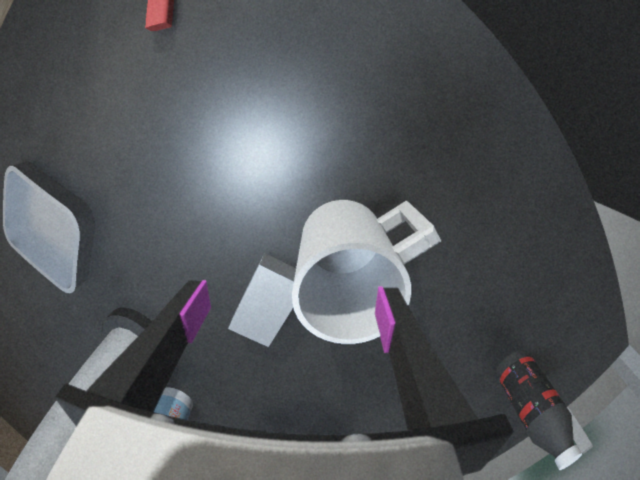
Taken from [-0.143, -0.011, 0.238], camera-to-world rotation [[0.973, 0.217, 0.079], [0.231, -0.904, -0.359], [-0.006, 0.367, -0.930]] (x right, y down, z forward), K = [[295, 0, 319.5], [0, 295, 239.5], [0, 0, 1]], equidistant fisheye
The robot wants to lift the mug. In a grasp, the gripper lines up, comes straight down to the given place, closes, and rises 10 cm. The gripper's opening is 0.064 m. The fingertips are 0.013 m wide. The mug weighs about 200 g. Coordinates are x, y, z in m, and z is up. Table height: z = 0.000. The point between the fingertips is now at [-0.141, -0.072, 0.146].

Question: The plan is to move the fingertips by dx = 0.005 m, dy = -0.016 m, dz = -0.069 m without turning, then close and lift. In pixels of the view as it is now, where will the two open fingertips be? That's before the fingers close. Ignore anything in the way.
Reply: [252, 258] and [357, 261]

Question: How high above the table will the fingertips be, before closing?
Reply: 0.078 m

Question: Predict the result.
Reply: It's held firmly, and lifts cleanly.

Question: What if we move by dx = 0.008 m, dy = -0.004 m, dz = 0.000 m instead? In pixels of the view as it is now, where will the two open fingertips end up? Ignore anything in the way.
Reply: [228, 308] and [392, 312]

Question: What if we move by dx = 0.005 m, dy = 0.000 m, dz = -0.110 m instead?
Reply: [268, 214] and [357, 217]

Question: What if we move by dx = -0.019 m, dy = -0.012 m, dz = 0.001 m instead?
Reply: [166, 308] and [319, 319]

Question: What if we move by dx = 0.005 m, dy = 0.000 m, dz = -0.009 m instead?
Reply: [226, 285] and [383, 289]

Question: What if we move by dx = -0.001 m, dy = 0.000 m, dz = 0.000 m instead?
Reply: [207, 293] and [374, 299]

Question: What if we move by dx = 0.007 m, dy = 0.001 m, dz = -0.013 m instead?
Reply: [234, 280] and [386, 284]

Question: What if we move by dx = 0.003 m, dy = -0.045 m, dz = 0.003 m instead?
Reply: [210, 375] and [349, 384]

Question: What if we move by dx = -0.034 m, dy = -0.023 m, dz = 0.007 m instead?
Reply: [132, 326] and [274, 342]
